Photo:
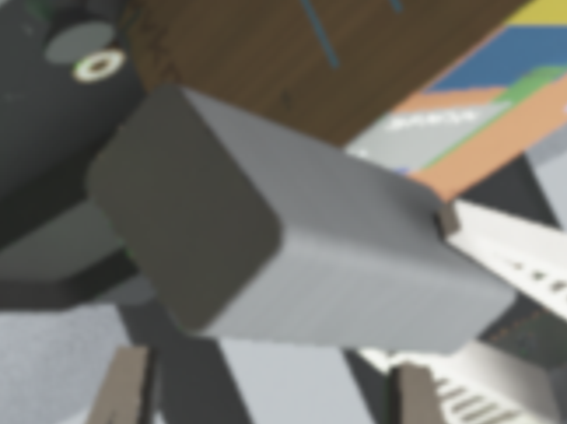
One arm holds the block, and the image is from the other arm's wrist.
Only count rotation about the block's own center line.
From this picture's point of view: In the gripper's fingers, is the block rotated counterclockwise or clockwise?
counterclockwise
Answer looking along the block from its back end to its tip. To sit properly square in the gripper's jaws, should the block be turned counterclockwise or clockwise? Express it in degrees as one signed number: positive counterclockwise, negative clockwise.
16
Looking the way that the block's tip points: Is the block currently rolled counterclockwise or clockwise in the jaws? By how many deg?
clockwise, 16 degrees
